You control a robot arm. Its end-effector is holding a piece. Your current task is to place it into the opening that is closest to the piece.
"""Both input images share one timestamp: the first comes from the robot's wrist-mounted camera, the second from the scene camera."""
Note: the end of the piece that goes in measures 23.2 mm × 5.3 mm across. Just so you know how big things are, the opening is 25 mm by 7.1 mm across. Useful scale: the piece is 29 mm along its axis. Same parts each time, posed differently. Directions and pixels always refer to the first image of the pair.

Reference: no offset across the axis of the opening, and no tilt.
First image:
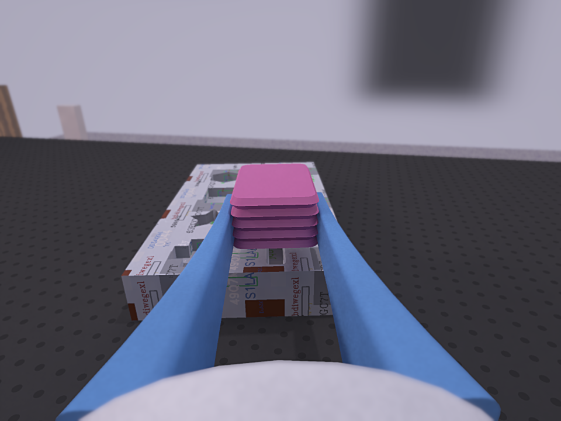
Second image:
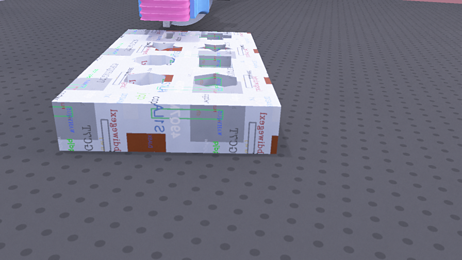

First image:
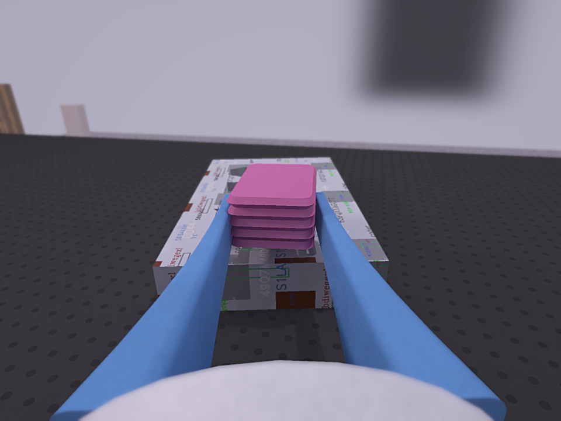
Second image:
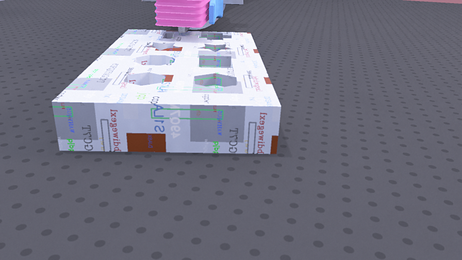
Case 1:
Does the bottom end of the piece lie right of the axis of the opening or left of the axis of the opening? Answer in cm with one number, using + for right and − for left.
-1.3
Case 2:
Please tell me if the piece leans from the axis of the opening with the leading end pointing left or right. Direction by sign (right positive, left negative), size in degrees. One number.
0
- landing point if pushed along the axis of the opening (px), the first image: (277, 242)

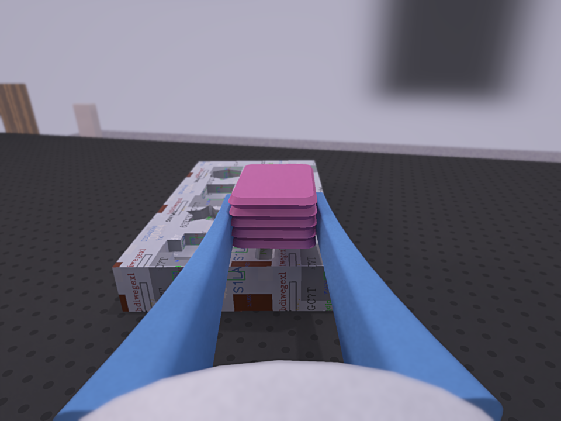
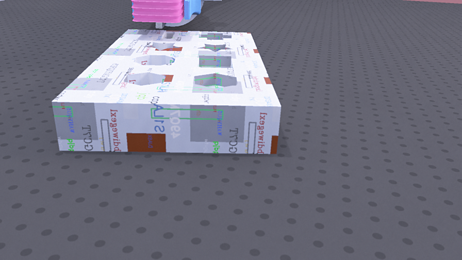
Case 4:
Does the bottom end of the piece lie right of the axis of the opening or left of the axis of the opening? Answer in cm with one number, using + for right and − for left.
0.5
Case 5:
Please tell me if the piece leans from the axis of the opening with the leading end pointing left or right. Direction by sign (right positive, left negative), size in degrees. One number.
0
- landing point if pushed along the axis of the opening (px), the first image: (276, 247)

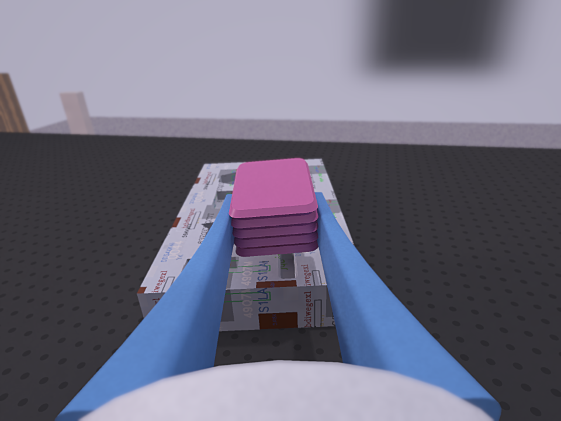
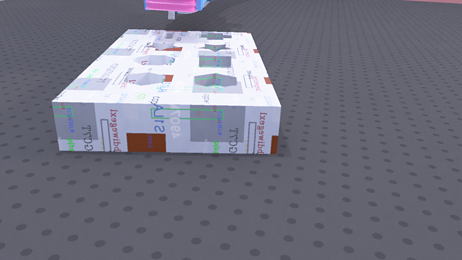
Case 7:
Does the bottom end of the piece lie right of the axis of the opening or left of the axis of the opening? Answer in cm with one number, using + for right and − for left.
-0.4
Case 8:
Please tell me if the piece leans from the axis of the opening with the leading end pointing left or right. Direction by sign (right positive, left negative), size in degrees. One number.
2
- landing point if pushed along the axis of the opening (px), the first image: (278, 257)

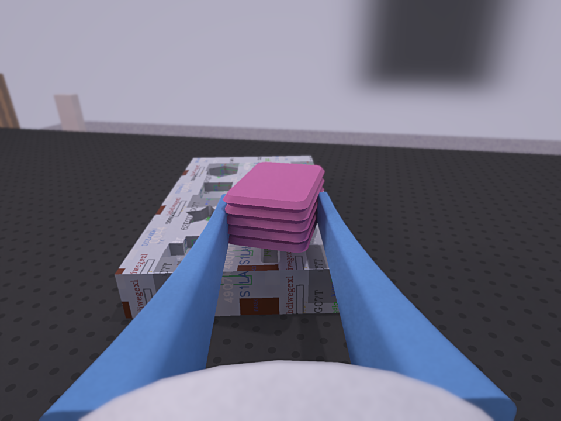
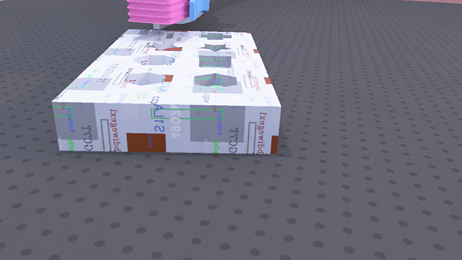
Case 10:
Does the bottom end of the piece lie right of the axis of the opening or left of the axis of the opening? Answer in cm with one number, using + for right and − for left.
0.4
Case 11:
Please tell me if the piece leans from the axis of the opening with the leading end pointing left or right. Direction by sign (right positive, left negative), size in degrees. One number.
0
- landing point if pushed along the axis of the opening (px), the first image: (279, 246)
